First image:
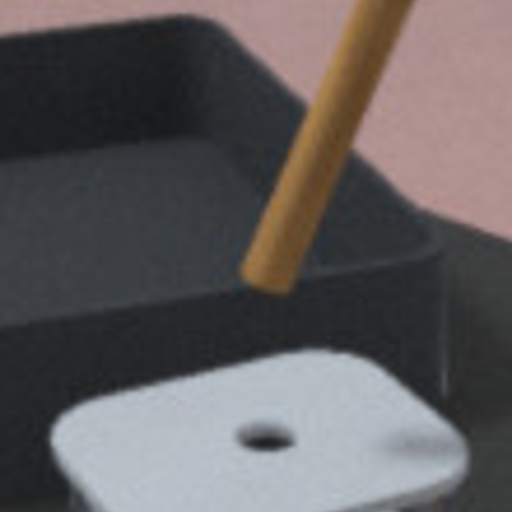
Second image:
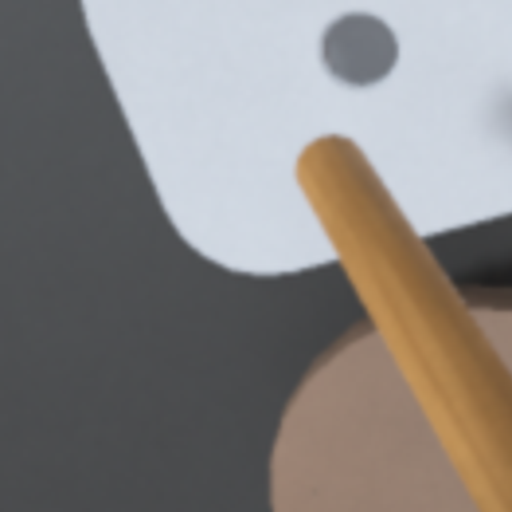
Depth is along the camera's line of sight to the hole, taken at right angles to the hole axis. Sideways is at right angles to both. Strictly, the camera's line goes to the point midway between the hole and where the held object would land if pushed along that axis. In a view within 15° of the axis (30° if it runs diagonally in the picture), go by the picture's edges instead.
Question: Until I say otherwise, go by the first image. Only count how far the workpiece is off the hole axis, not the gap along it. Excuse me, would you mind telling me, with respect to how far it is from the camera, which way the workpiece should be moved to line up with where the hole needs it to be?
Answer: Farther from the camera
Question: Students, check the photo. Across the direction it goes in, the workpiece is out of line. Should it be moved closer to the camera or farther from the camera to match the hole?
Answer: Farther
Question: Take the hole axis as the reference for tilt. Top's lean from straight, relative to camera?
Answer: 2° toward the camera.
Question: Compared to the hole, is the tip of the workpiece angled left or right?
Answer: Left.
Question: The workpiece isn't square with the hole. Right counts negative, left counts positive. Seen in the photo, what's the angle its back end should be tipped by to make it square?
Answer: 23°
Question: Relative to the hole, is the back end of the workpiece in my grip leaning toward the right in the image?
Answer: Yes
